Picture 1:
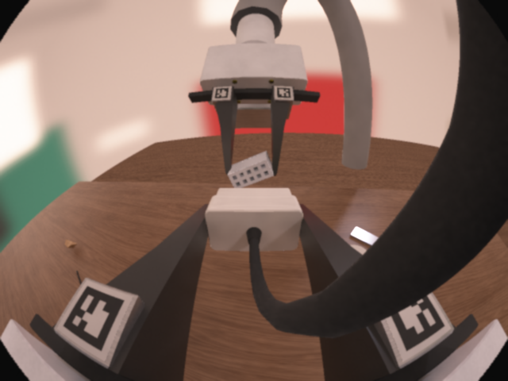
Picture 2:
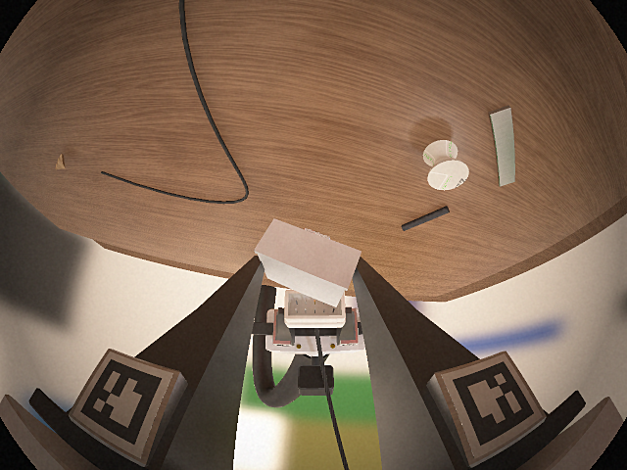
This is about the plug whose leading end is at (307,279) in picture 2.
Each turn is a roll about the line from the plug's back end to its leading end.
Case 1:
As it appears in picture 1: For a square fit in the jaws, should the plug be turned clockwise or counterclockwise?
Clockwise

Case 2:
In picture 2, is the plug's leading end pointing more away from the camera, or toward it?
Away

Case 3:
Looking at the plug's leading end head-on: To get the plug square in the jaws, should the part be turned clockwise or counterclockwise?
Clockwise

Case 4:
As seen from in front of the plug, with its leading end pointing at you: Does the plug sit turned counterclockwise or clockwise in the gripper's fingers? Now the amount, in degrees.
23 degrees counterclockwise

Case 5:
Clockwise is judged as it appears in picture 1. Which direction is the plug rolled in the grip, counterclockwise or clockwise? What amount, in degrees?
23 degrees counterclockwise
